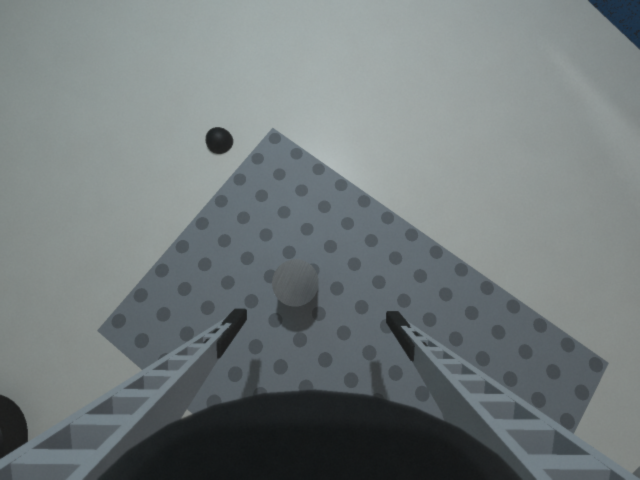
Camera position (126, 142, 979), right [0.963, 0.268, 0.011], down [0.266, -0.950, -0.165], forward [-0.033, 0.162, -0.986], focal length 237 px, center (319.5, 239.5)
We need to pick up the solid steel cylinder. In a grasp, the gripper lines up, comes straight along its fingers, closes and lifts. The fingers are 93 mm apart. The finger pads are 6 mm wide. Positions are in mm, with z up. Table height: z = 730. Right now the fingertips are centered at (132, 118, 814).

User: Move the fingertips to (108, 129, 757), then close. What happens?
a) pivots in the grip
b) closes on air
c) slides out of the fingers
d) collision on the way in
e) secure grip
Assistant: e

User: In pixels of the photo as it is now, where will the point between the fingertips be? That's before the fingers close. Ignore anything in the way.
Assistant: (295, 287)
